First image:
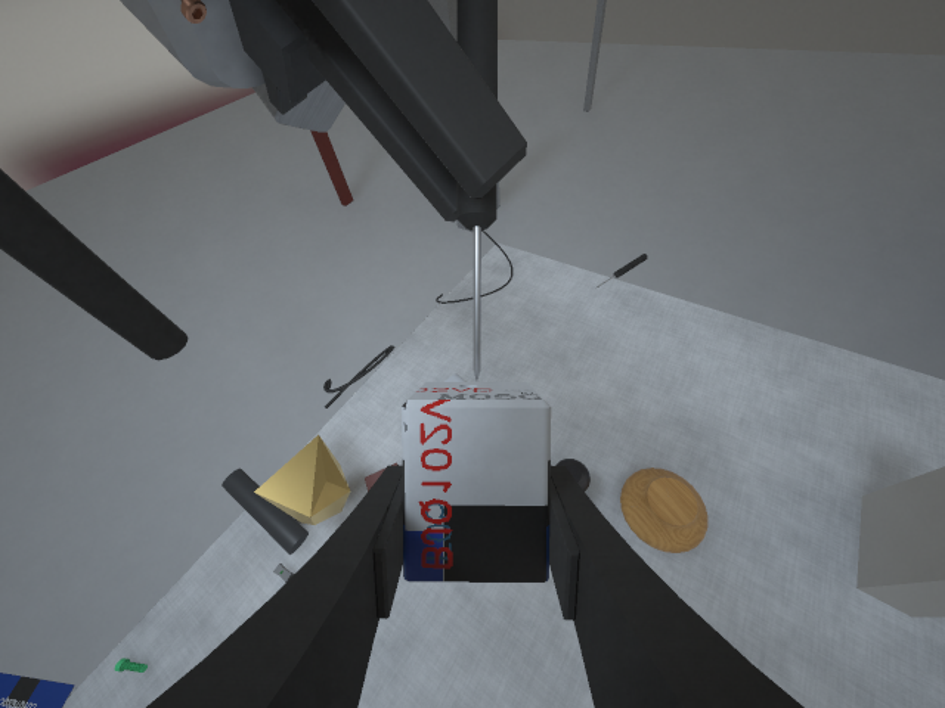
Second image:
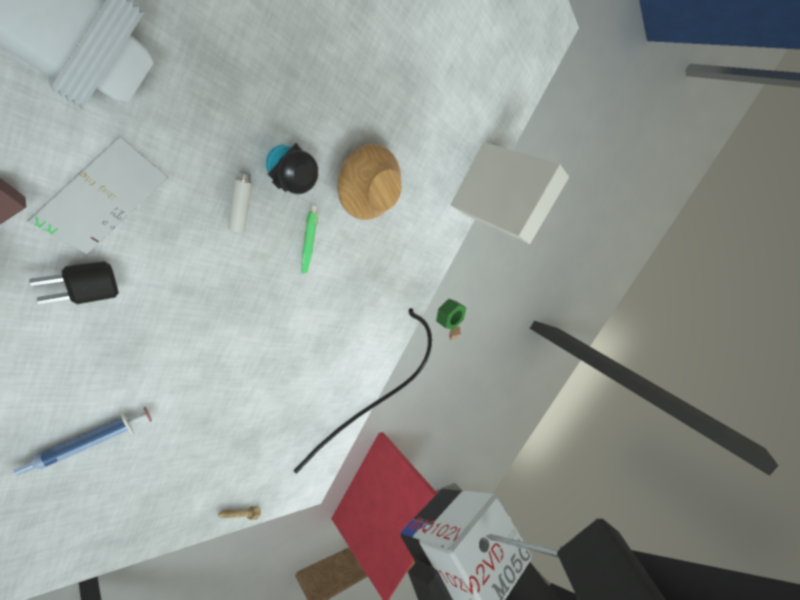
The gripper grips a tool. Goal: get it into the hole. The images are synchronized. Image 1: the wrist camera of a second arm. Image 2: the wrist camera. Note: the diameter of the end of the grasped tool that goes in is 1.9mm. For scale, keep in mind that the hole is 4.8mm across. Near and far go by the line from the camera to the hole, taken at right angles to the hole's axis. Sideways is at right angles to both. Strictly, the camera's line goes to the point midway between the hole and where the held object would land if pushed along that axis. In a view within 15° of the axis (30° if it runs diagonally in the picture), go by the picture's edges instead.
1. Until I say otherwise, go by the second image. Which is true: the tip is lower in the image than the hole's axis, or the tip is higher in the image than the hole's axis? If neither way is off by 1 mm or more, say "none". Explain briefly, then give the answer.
Tip at [486, 535], hole at [484, 544]
Gap along the axis ≈ 1.0 mm
Pushed straight in, it lands at [484, 535]
Its miss has a component of 9.4 px up in the image
Scale that way ≈ 3.27 px/mm
Offset = 9.4 / 3.27 = 2.9 mm
=> higher
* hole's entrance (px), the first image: [468, 386]
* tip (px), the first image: [476, 380]
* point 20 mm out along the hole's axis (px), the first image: [468, 302]
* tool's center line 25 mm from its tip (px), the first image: [477, 277]
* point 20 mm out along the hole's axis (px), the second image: [527, 557]
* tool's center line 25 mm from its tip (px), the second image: [542, 549]
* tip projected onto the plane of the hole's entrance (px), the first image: [476, 384]
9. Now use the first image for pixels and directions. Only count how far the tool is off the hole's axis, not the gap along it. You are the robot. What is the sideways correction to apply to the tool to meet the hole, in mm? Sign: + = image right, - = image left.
-2.0 mm
